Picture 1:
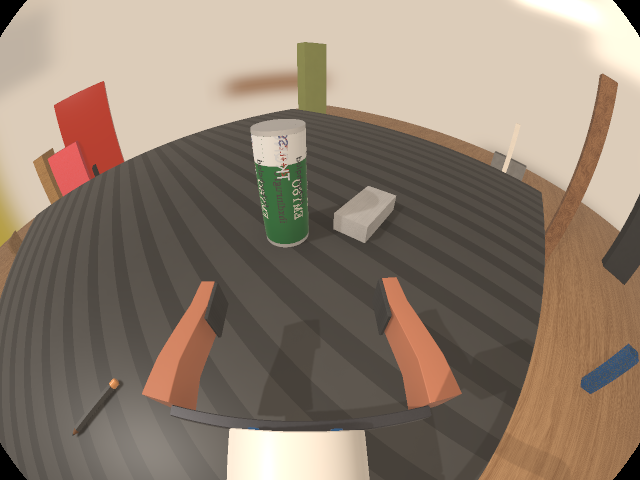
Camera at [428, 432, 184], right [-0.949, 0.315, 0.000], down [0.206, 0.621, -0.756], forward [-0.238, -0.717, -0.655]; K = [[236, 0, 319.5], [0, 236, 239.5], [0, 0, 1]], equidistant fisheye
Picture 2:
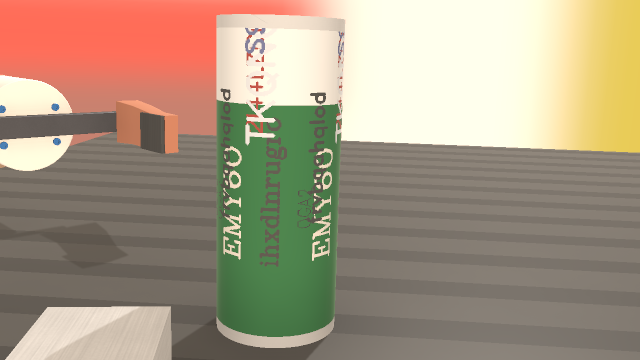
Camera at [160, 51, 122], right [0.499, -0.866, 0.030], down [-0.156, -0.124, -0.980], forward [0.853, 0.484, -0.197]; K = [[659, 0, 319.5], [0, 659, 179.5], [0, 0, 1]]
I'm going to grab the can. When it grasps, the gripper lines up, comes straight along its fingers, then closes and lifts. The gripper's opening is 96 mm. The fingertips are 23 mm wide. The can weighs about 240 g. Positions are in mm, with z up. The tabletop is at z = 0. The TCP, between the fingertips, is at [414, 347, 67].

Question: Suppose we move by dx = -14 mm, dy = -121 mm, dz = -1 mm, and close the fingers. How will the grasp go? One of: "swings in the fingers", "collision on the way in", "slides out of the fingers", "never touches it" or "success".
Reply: slides out of the fingers
